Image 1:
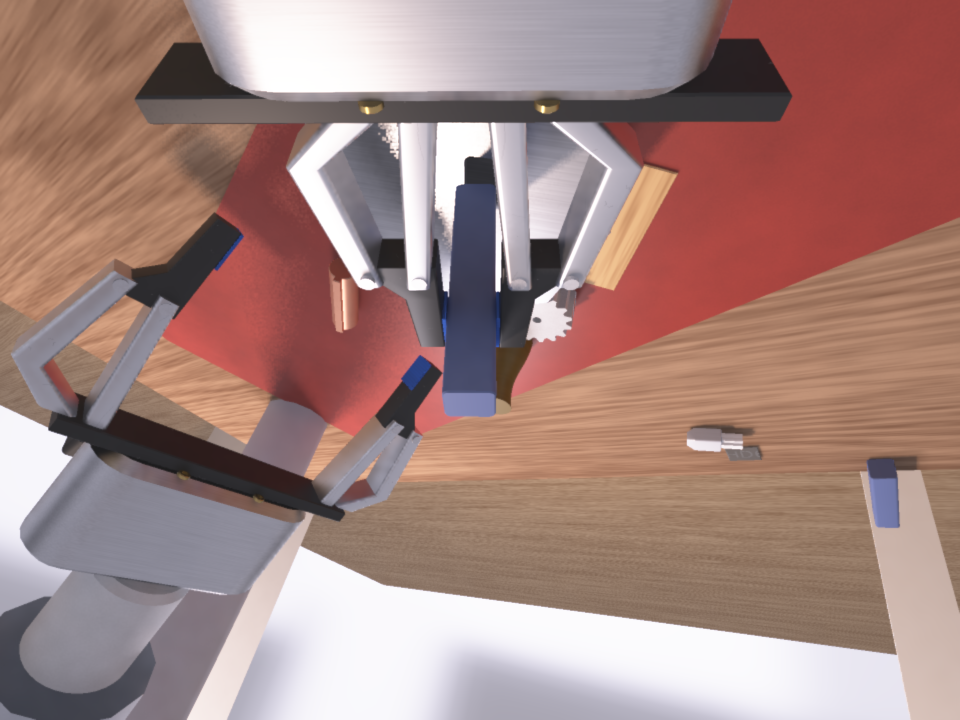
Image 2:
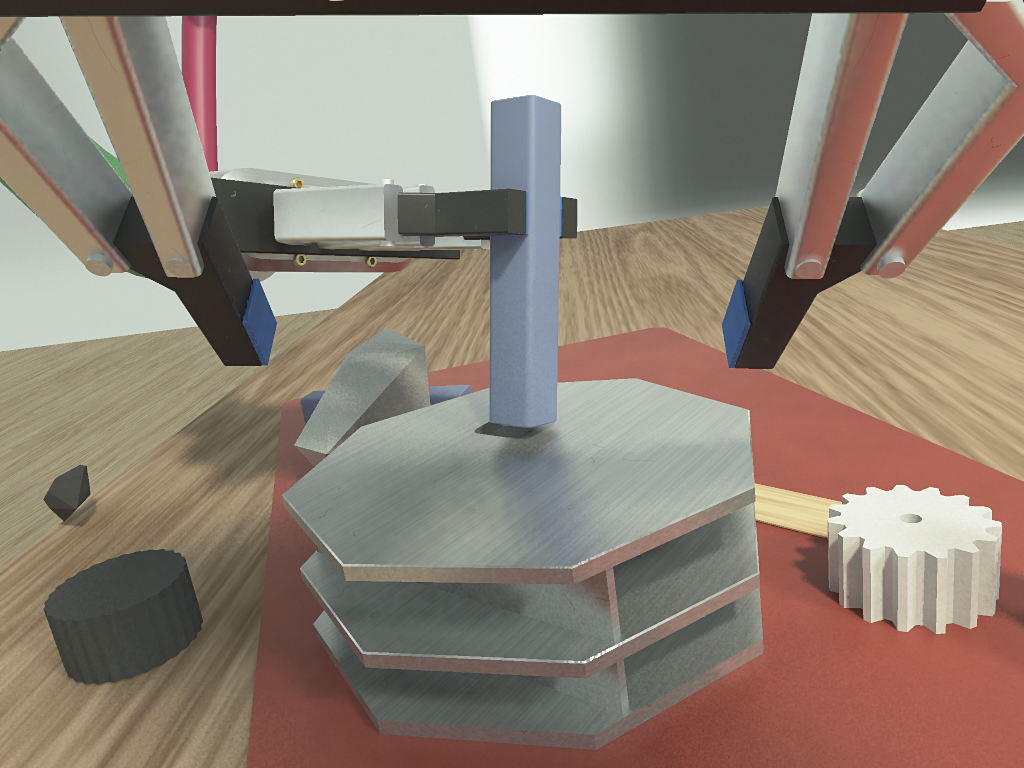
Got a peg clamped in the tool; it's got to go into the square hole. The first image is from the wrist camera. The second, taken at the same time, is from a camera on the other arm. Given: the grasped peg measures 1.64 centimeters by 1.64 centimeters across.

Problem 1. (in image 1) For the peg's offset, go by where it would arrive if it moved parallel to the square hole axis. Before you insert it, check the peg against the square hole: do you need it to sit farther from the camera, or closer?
Closer
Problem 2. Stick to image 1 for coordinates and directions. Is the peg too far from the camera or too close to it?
Too far from the camera, by 9.2 mm.
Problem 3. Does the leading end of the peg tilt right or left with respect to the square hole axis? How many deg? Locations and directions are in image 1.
Left, 12.1°
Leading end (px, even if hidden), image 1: [475, 200]
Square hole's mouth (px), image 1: [486, 178]
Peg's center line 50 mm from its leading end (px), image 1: [473, 291]
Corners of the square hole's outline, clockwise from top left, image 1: [463, 154], [510, 161], [507, 201], [464, 194]
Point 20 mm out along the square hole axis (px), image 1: [474, 210]
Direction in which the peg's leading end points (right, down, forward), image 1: [0.02, -0.83, 0.55]
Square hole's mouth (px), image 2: [509, 425]
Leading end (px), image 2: [523, 421]
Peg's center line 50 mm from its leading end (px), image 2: [524, 260]
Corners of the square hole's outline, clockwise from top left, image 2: [469, 432], [504, 412], [549, 418], [515, 438]
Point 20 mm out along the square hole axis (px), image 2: [501, 366]
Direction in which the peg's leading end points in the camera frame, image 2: [-0.01, 0.99, 0.14]
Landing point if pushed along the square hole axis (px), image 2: [524, 431]
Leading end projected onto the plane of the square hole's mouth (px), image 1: [477, 195]
